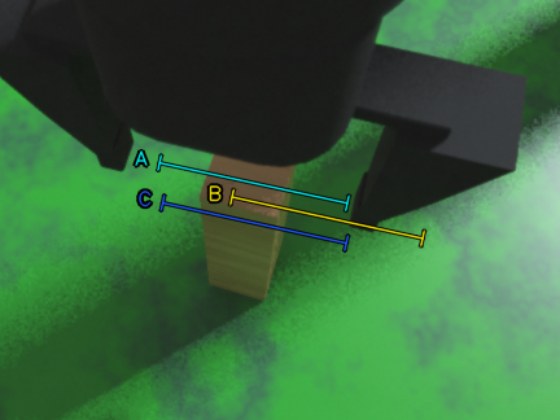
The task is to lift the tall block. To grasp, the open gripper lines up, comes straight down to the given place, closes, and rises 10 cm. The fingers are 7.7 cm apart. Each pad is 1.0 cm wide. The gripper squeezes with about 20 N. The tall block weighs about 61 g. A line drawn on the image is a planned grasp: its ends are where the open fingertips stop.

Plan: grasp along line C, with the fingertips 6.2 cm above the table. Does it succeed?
Yes
